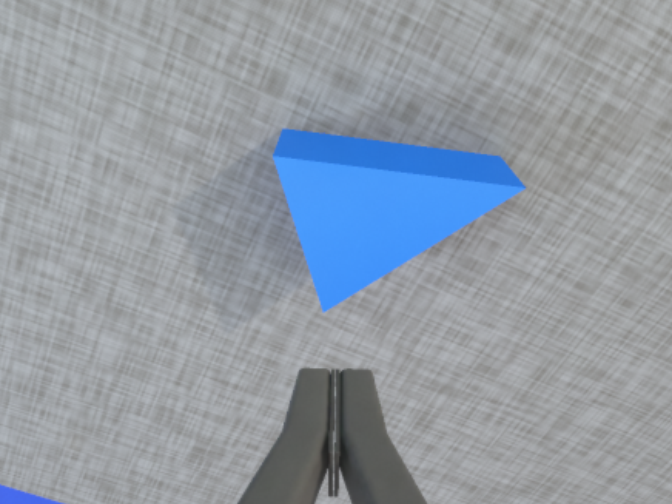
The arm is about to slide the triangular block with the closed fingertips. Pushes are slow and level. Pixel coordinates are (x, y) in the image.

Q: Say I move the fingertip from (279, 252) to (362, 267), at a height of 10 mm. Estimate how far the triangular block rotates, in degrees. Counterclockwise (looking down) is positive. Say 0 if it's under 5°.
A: 38
